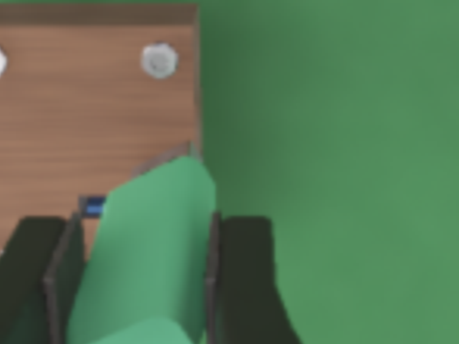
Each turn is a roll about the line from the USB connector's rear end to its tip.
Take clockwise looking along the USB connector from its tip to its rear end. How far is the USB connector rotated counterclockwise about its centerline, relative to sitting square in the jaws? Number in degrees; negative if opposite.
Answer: -28

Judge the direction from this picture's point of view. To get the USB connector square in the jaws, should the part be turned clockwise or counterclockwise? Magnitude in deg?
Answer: 28° clockwise

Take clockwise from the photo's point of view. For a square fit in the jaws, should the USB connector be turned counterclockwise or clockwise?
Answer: clockwise
